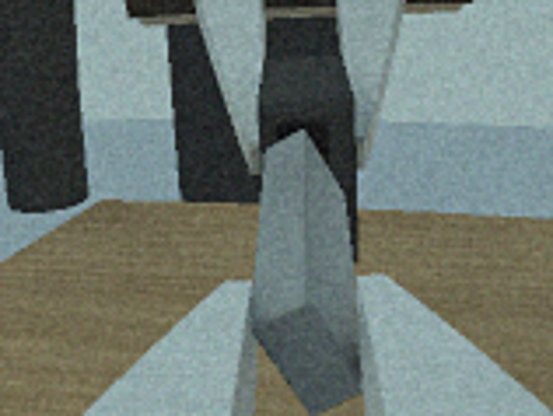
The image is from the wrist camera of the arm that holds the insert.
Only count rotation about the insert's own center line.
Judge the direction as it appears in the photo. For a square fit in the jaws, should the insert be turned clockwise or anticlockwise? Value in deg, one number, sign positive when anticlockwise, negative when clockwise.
-28
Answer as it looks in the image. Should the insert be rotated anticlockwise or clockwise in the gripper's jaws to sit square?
clockwise
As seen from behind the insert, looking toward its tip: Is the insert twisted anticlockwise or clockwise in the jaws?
anticlockwise
